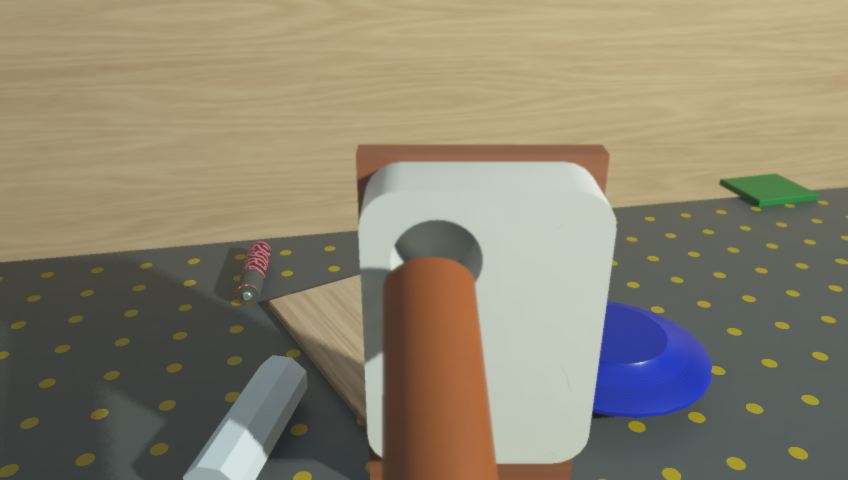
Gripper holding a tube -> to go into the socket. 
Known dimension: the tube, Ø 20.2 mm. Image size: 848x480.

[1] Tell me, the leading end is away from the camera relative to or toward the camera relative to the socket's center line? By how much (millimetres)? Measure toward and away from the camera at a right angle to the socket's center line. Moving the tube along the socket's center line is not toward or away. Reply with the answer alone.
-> 3.5 mm away
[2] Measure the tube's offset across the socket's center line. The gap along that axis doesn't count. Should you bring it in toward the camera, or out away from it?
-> In toward the camera
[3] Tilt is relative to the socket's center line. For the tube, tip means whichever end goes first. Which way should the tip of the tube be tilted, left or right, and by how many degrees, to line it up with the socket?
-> Right, 1.7 degrees
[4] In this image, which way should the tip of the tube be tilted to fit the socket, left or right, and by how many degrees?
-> Right, 1.7 degrees
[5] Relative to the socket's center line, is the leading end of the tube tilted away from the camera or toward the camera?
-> Toward
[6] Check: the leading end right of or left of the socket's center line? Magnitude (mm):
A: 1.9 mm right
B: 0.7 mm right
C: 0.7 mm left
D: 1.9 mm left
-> D
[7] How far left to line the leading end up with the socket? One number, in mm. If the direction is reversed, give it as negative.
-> -1.9
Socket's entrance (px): (436, 261)
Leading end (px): (429, 288)
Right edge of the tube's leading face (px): (475, 286)
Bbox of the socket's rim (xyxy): [390, 220, 482, 301]
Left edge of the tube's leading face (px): (382, 290)
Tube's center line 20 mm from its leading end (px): (433, 365)
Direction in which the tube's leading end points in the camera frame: [-0.04, -0.72, 0.70]
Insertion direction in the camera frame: [0.00, -0.44, 0.90]
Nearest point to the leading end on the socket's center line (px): (437, 274)
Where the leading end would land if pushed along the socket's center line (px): (428, 275)
